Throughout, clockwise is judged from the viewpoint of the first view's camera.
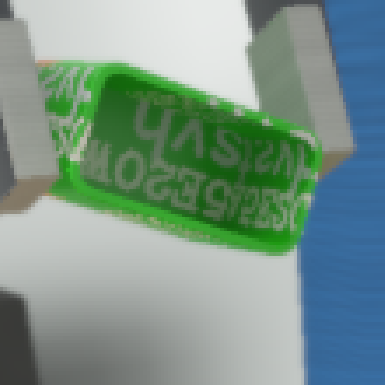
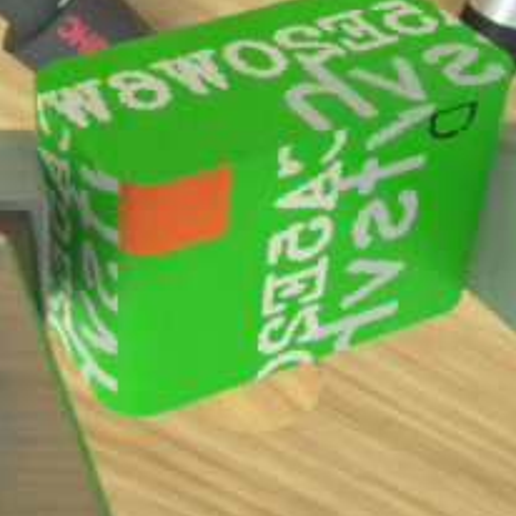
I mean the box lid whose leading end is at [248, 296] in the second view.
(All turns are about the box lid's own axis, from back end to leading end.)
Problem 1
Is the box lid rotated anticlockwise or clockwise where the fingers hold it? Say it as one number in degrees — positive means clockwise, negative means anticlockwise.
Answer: 22
